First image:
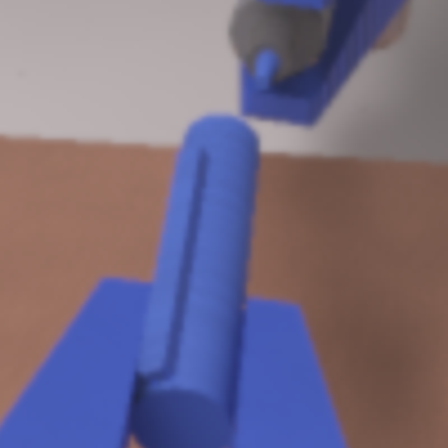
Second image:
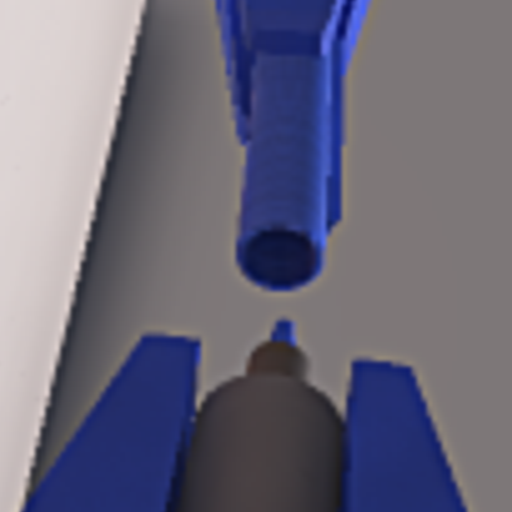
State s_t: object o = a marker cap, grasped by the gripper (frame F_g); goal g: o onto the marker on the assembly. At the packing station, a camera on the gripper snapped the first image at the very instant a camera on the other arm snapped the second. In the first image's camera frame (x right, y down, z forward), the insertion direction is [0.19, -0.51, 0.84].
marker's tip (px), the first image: [262, 83]
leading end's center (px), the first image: [221, 146]
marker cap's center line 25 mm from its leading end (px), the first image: [206, 253]
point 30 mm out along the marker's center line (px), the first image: [231, 183]
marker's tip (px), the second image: [284, 326]
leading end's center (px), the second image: [279, 258]
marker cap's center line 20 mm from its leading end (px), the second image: [286, 161]
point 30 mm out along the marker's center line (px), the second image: [303, 184]
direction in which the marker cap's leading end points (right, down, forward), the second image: [-0.08, 0.65, -0.76]
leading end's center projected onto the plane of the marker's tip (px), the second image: [266, 347]
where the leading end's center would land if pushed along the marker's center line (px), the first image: [240, 90]
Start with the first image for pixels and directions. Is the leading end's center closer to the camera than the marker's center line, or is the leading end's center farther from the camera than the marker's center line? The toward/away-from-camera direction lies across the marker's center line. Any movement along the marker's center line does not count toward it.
farther
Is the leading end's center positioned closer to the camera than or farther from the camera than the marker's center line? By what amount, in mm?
2.1 mm farther
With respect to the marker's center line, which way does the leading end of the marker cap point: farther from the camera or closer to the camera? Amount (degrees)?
1.9° closer
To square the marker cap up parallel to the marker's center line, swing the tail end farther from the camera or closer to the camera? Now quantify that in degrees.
1.9° closer
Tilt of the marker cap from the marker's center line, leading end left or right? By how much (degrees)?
5.1° left
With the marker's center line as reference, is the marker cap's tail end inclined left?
no
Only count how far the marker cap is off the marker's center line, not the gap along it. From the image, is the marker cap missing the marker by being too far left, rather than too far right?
Yes
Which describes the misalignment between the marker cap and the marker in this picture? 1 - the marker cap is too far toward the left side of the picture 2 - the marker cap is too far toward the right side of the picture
1
